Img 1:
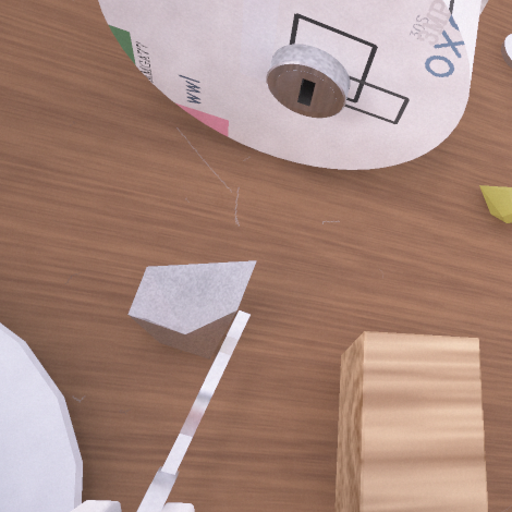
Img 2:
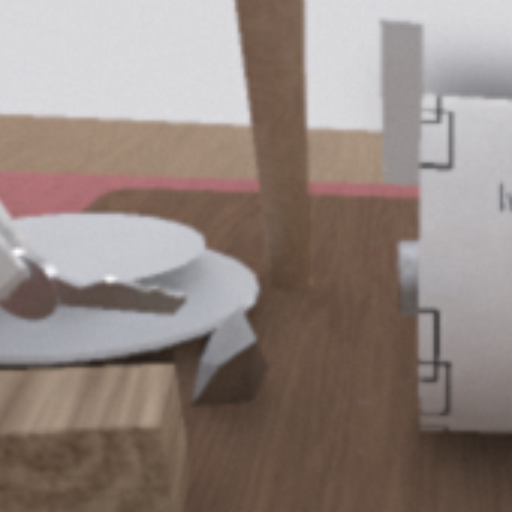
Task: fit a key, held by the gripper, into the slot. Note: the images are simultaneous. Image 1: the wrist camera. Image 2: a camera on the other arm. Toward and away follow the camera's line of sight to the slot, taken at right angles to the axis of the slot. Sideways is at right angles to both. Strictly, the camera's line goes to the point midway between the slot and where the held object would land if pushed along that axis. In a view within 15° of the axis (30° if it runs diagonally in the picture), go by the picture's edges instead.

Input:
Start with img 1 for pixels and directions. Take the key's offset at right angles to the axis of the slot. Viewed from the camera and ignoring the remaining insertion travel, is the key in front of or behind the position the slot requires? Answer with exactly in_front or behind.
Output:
behind
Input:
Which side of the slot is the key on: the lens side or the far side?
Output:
the far side
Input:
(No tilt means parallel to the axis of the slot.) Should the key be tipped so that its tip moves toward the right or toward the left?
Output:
Its tip should move toward the left.
